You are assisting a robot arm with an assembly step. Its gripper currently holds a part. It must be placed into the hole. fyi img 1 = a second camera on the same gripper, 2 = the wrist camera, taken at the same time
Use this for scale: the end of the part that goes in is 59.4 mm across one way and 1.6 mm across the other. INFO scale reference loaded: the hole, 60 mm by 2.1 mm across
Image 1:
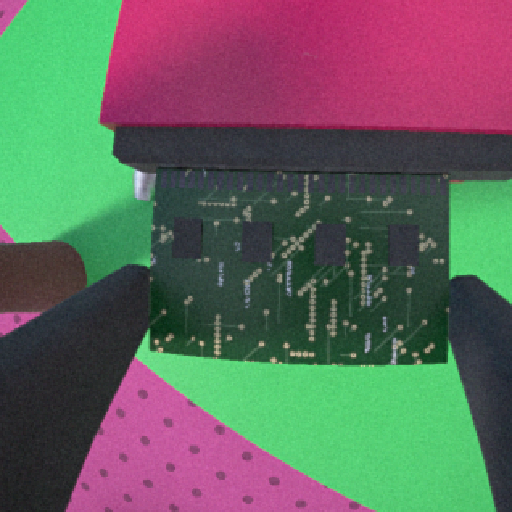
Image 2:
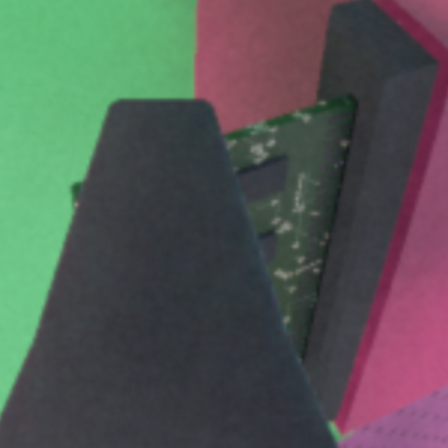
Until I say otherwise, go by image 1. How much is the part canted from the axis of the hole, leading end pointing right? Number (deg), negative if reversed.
0.0
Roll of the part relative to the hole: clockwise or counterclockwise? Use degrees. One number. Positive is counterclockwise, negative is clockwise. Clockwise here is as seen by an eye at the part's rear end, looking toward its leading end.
0.0
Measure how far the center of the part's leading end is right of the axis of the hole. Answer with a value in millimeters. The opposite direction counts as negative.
-0.2
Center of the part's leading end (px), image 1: x=299, y=172
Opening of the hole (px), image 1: x=301, y=171
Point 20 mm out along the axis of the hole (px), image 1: x=298, y=273
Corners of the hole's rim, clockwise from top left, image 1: x=157, y=166, x=450, y=173, x=447, y=175, x=161, y=168
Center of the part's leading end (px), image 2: x=322, y=250
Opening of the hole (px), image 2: x=323, y=251
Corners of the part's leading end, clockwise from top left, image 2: x=348, y=99, x=355, y=107, x=301, y=360, x=297, y=353
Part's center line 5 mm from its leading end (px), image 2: x=294, y=261
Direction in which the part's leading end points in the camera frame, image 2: [0.89, -0.34, 0.29]
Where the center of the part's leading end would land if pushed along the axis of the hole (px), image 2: x=323, y=250
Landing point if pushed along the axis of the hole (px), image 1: x=299, y=171
